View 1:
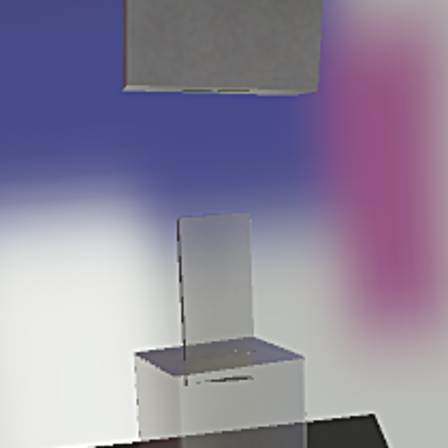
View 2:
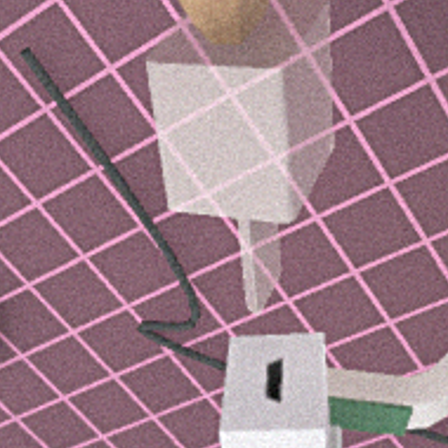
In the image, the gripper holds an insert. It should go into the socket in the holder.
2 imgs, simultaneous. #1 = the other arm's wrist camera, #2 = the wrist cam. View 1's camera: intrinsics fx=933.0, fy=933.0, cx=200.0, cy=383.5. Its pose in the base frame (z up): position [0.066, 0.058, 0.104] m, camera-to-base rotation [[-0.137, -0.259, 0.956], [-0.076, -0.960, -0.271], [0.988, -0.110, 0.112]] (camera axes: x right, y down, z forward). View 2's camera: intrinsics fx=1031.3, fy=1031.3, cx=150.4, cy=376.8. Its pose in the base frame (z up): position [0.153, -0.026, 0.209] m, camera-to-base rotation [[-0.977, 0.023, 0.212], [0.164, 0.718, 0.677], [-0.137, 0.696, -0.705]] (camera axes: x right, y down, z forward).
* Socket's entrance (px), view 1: x=215, y=90
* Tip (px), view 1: x=210, y=214
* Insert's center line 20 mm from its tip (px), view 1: x=218, y=396
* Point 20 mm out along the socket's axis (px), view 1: x=210, y=285
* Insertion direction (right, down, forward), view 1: [0.02, -0.97, -0.26]
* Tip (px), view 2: x=263, y=292
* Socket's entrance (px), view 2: x=274, y=380
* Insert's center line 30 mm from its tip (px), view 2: x=239, y=40
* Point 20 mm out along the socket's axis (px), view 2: x=260, y=236
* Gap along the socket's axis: 12.5 mm
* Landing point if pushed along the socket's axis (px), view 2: x=271, y=379
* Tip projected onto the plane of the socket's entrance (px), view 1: x=213, y=90

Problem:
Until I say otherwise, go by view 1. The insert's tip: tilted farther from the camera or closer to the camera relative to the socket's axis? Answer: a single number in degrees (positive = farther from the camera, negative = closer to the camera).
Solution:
0

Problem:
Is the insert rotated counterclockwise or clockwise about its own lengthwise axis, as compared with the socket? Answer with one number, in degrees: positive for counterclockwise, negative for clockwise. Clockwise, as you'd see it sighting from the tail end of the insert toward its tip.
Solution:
-16

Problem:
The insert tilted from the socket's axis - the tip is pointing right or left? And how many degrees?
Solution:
Left, 4°

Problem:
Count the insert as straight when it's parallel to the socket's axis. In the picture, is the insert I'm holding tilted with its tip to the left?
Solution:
Yes
